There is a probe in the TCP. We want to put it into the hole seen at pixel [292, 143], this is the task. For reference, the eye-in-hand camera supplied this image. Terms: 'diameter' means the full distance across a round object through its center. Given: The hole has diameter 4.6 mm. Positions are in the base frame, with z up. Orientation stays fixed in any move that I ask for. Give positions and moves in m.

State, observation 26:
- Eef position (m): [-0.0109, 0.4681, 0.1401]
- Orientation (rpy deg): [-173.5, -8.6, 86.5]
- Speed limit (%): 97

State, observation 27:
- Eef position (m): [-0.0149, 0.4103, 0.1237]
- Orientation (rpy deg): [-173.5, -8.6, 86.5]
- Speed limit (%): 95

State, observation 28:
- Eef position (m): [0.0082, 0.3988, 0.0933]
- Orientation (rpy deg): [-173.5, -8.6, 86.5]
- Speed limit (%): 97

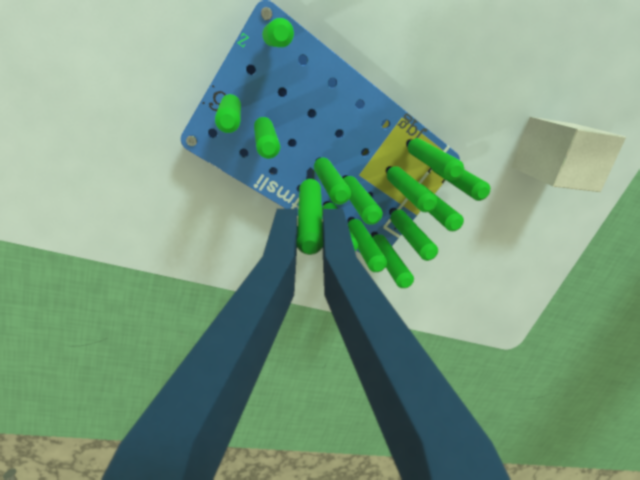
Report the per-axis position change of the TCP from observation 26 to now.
[0.0191, -0.0693, -0.0468]
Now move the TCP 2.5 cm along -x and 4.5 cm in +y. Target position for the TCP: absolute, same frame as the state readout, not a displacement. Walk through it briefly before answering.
Now at [0.0082, 0.3988, 0.0933]
Move by [-0.0250, 0.0450, 0.0000]
x: 0.0082 - 0.0250 = -0.0168
y: 0.3988 + 0.0450 = 0.4438
z: 0.0933 + 0.0000 = 0.0933
Answer: [-0.0168, 0.4438, 0.0933]
